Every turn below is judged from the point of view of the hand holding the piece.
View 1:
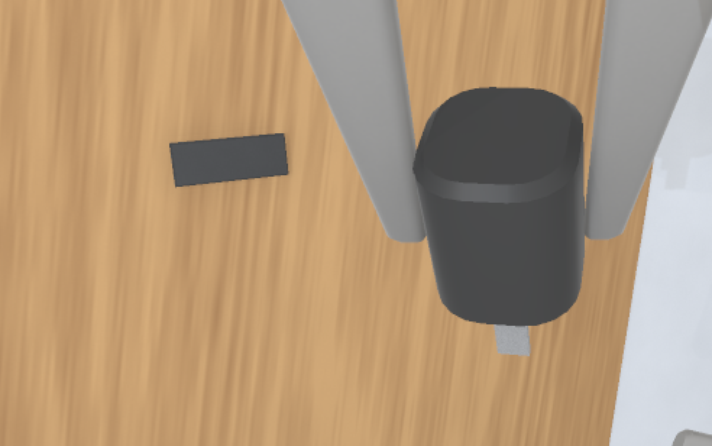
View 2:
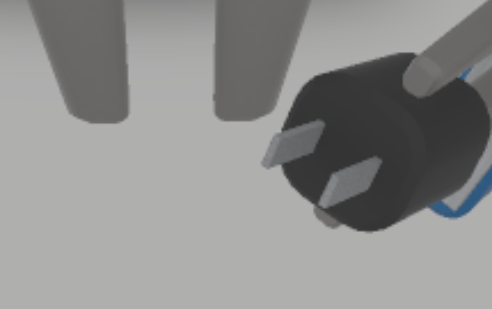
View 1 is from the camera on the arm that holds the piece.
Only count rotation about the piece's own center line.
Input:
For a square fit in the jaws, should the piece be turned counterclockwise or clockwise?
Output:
counterclockwise

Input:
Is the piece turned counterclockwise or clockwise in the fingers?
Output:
clockwise
